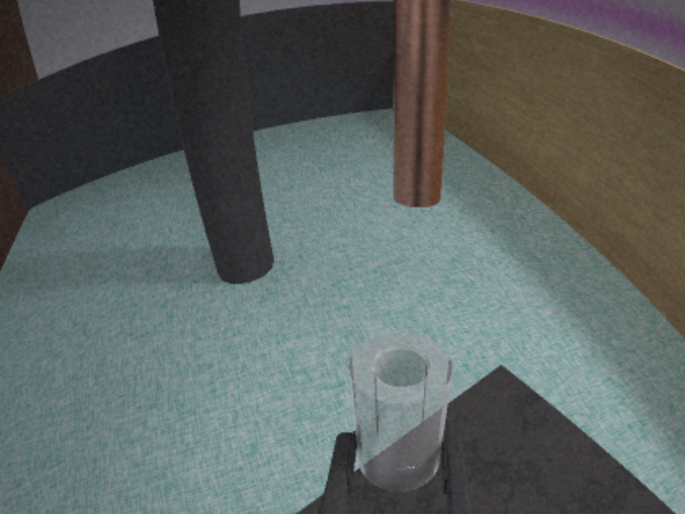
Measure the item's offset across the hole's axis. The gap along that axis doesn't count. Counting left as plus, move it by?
2 mm

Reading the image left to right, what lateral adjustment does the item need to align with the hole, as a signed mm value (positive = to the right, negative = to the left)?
-2 mm

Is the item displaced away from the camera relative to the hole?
Yes

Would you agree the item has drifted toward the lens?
No

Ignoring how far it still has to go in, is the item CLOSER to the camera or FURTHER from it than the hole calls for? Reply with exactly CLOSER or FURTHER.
FURTHER
